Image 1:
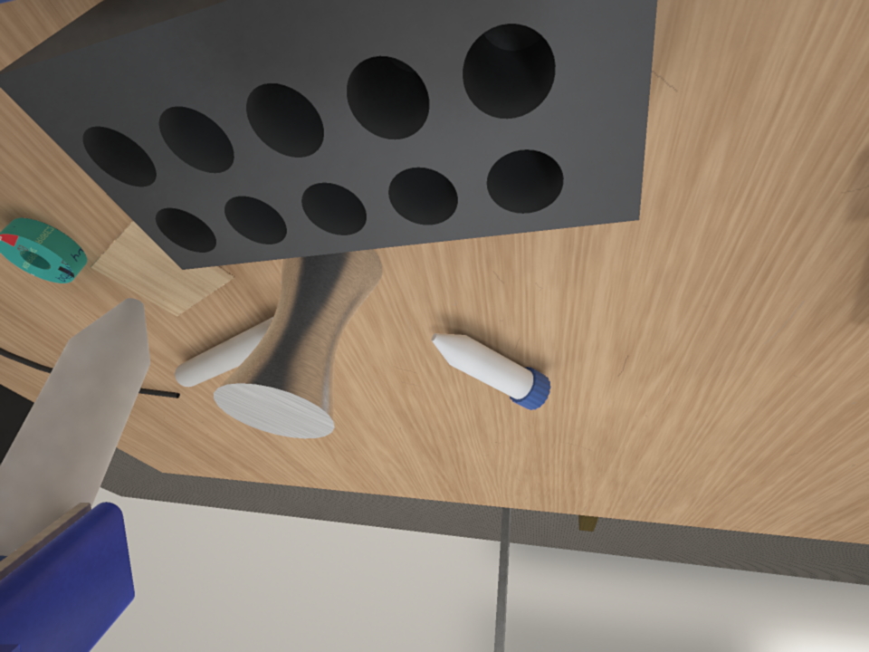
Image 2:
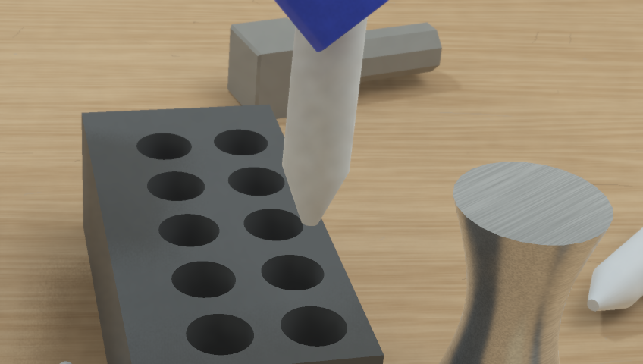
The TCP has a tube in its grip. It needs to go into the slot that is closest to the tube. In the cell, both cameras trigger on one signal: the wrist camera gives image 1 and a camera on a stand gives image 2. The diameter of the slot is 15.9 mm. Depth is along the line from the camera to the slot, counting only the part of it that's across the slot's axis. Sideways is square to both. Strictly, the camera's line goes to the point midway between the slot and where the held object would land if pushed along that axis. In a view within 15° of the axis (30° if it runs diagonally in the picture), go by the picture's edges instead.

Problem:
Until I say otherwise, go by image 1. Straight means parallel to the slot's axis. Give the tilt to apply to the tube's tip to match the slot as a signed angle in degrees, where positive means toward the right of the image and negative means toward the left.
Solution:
+7°

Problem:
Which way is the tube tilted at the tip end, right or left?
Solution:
Left

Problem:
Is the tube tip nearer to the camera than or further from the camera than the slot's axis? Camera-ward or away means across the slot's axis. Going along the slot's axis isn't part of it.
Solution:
Nearer
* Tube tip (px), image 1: (134, 303)
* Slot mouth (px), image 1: (186, 231)
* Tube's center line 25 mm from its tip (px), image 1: (87, 402)
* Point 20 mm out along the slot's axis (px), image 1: (148, 286)
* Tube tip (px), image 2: (309, 222)
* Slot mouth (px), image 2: (313, 325)
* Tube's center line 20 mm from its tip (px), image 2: (318, 141)
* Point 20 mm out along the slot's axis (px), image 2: (320, 255)
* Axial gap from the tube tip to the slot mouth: 27.4 mm
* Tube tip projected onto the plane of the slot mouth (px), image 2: (301, 319)
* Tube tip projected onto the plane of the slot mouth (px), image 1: (188, 223)

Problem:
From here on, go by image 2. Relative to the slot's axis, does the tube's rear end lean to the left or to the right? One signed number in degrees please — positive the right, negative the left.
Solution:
1

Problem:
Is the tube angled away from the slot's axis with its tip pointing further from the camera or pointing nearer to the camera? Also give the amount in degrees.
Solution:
8 degrees nearer

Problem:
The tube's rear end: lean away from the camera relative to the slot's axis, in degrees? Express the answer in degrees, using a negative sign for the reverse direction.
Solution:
8
